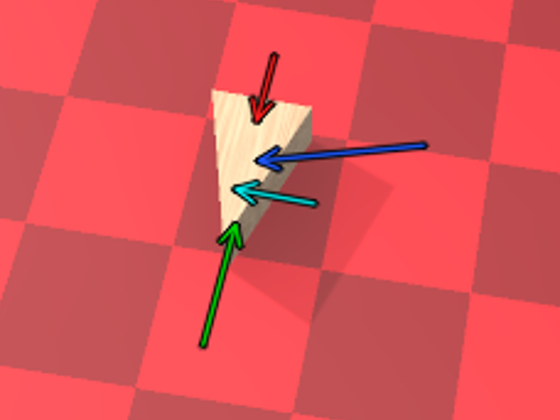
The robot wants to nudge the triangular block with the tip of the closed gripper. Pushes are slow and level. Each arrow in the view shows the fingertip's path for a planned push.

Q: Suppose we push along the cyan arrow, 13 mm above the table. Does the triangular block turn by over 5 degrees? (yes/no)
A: yes
